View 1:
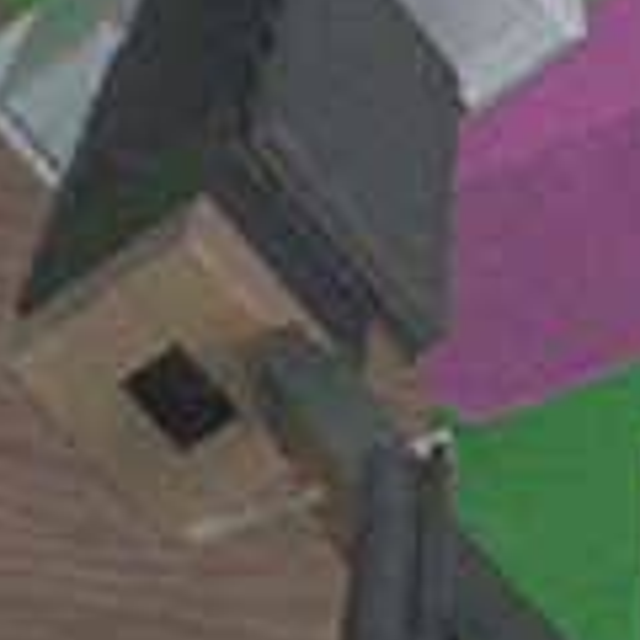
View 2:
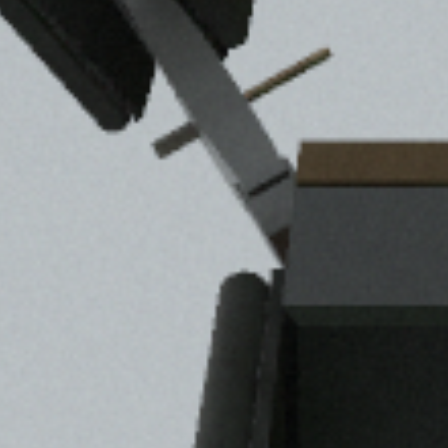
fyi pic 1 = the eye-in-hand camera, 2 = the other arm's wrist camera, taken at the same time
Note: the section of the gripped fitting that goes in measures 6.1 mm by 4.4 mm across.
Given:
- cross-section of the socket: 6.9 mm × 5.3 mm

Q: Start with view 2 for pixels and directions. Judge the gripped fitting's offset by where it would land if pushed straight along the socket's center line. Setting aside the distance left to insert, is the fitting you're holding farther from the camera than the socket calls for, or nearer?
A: Farther
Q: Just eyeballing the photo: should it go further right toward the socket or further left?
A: It should go further right.
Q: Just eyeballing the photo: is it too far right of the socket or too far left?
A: It's too far left.
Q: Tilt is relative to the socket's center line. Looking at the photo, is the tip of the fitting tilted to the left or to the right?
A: To the right.
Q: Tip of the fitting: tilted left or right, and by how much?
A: Right by 20°
